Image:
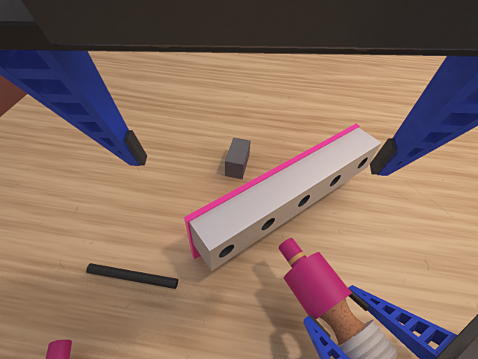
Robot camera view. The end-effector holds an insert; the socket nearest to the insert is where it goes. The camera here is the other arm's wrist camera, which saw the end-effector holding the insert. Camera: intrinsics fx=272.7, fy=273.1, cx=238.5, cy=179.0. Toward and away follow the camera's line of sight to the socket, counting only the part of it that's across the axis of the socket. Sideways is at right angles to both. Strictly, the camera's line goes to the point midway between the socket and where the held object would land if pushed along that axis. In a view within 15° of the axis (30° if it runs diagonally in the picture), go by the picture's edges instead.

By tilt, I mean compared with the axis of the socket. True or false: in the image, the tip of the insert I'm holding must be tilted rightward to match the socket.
False
